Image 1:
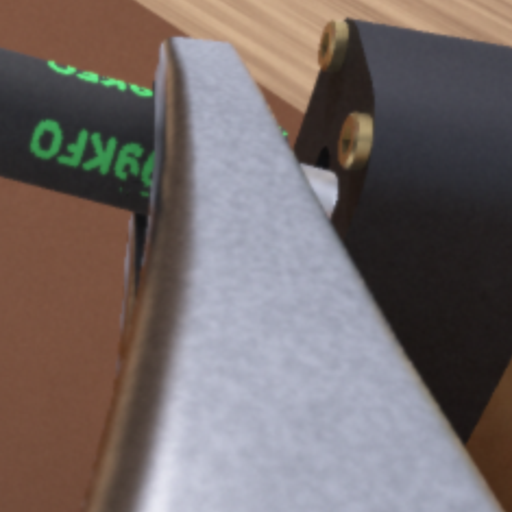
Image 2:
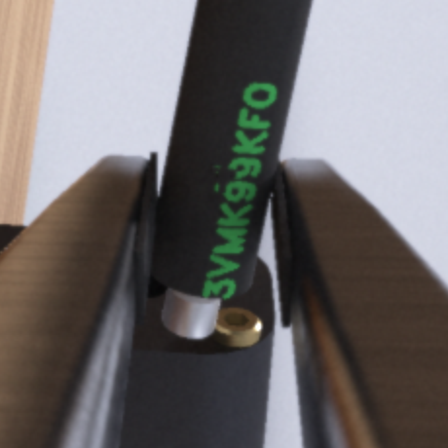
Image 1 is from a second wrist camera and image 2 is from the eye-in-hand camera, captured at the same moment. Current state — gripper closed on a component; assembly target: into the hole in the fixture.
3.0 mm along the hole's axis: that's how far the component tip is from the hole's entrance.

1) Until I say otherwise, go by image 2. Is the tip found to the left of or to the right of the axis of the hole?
right

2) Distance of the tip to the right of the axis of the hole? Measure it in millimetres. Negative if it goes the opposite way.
6.3

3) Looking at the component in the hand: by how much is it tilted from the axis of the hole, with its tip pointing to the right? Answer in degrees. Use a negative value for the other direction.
-6.9

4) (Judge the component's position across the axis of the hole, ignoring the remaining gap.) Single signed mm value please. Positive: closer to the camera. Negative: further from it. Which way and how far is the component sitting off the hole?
14.4

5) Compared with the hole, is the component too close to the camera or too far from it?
Too close
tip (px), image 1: (326, 201)
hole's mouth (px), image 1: (321, 174)
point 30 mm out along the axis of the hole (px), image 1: (85, 136)
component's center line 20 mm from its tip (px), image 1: (159, 155)
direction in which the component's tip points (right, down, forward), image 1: [0.95, 0.25, 0.18]
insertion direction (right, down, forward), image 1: [0.98, 0.15, 0.12]
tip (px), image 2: (187, 324)
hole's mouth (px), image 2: (142, 285)
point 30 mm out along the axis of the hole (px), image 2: (155, 79)
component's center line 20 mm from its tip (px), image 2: (218, 176)
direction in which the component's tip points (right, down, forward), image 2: [-0.19, 0.96, 0.19]
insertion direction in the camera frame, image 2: [-0.07, 0.98, 0.21]
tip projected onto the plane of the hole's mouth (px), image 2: (186, 345)
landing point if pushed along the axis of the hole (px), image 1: (351, 205)
